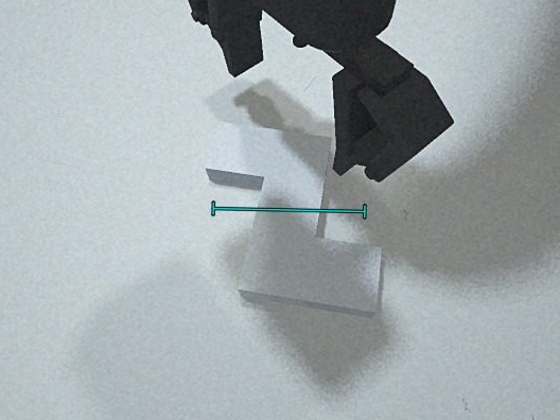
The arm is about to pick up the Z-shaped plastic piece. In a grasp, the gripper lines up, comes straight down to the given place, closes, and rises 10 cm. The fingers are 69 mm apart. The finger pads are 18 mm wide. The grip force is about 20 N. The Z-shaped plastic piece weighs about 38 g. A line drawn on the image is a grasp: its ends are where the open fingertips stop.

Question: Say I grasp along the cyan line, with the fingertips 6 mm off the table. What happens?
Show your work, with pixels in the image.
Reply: Open fingertips: (213, 208) and (364, 211)
Way in: clear.
The fingers overlap it by 5 mm from their tips.
Width at the pads: 30 mm
Once gripped, the pads press on it head-on.
Weight: about 38 g
Center of mass: (289, 211), 1 mm horizontally from the middle of where it's gripped
The pads can hold that.
Answer: It's held firmly, and lifts cleanly.
